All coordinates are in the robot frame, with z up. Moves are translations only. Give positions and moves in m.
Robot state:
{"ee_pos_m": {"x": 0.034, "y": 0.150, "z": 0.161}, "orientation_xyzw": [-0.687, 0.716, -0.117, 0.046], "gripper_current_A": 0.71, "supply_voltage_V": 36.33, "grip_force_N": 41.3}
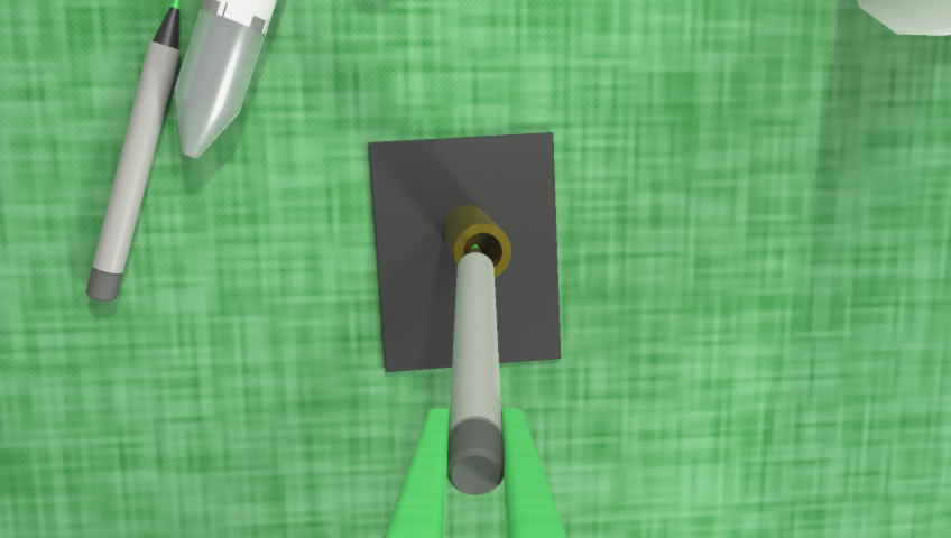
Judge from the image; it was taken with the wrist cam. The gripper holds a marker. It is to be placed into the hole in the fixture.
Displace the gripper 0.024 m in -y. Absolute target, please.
{"x": 0.034, "y": 0.126, "z": 0.161}
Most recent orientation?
[-0.687, 0.716, -0.117, 0.046]
